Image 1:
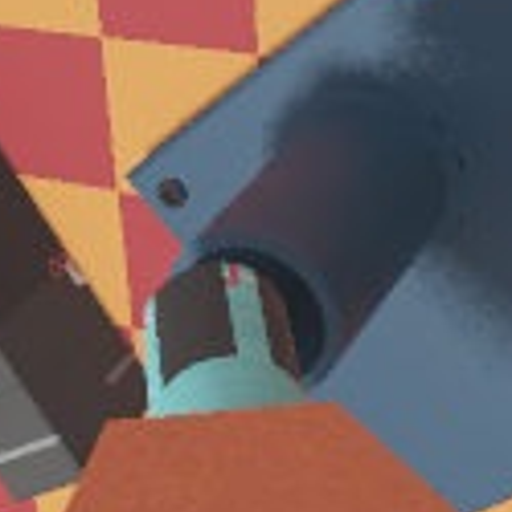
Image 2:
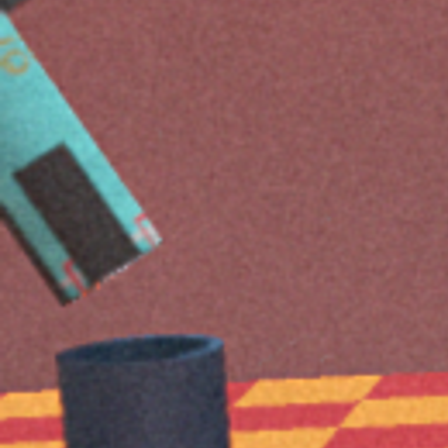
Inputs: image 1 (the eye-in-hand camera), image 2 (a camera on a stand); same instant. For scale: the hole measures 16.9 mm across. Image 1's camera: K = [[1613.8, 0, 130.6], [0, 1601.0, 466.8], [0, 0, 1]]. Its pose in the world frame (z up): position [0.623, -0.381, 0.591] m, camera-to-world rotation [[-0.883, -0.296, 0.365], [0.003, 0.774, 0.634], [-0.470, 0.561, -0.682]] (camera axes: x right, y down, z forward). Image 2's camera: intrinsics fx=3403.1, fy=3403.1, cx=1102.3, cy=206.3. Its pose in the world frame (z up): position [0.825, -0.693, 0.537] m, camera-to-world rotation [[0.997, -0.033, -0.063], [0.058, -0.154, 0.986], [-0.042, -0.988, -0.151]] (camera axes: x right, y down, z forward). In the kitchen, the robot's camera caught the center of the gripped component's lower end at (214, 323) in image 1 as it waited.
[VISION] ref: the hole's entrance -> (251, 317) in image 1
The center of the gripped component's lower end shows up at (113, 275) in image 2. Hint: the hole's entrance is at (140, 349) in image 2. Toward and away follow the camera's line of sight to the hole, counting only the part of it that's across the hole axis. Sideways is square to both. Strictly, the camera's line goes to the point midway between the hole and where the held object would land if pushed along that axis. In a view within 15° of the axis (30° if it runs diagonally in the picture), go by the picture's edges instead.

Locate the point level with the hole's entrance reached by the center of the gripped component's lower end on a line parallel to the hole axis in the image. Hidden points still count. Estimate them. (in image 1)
(257, 273)

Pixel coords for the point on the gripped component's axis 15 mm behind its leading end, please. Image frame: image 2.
(42, 173)

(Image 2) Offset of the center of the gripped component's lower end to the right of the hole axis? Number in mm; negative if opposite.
-2.3

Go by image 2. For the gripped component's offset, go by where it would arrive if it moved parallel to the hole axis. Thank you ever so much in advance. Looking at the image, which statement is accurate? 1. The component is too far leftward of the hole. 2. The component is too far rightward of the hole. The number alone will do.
1

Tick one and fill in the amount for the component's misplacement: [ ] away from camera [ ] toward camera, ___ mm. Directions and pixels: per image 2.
Toward camera, 5.1 mm

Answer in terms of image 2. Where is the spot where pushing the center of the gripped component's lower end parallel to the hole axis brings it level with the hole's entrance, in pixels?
(121, 358)

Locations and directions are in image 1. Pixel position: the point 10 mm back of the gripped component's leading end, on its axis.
(223, 380)

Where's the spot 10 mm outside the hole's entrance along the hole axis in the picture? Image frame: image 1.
(210, 366)

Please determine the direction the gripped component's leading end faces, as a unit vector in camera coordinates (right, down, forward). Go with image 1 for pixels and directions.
[-0.04, -0.61, 0.79]

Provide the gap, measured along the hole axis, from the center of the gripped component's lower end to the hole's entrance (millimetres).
10.3
